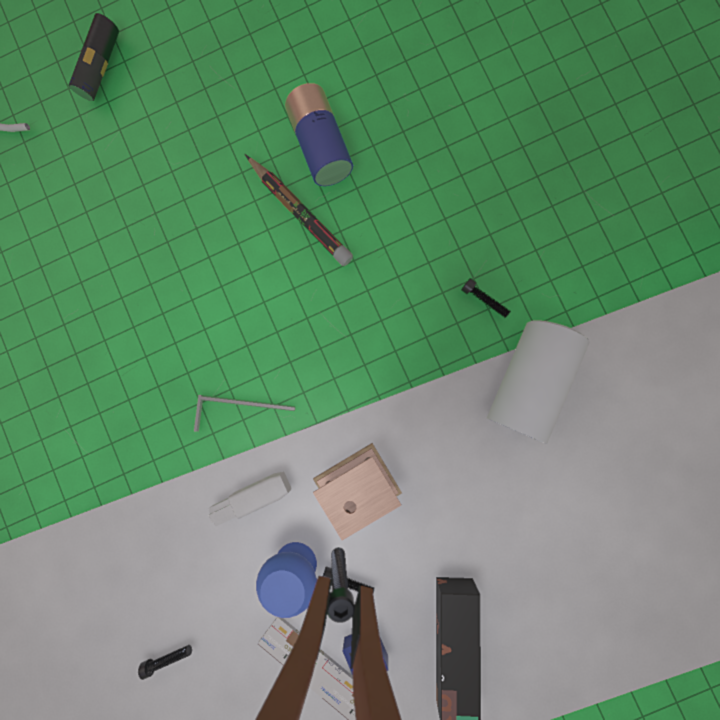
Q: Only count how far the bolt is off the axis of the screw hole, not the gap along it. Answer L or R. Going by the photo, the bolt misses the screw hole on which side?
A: L

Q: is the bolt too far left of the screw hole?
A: yes

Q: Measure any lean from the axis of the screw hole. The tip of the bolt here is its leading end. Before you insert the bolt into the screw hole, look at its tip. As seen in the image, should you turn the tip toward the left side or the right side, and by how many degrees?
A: The right side, 6 degrees

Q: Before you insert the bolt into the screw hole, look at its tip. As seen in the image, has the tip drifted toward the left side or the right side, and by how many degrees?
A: The left side, 6 degrees

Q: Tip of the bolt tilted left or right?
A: Left

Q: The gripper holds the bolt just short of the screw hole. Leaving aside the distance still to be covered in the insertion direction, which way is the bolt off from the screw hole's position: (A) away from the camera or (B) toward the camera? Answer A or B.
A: B

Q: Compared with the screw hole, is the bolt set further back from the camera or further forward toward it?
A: Further forward

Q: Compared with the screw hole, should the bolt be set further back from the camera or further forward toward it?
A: Further back

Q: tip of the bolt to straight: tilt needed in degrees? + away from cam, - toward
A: +4°
